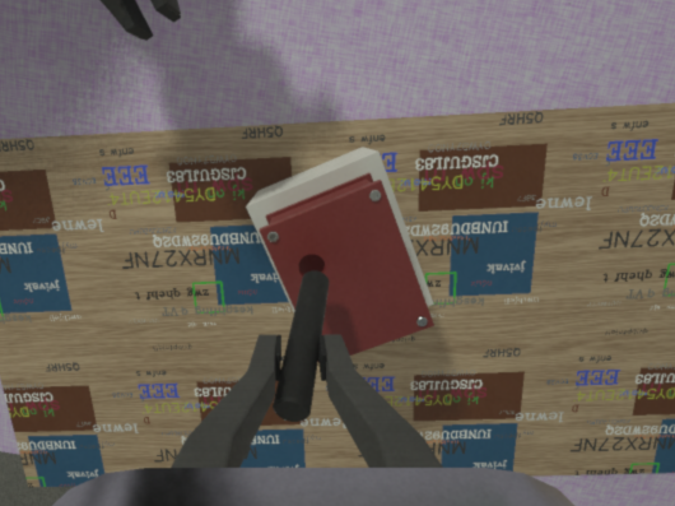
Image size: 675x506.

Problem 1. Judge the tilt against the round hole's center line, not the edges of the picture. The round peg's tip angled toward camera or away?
toward
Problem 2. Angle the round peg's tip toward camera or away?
away
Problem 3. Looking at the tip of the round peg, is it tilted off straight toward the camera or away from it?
Toward
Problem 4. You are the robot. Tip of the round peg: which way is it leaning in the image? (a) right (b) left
a
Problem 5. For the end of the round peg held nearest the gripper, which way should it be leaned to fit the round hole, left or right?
right
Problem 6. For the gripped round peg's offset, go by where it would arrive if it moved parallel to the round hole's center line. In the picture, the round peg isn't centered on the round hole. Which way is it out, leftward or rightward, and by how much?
Rightward, 1.5 mm
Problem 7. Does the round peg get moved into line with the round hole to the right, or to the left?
left
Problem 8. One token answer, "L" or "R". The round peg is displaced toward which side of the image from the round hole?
R
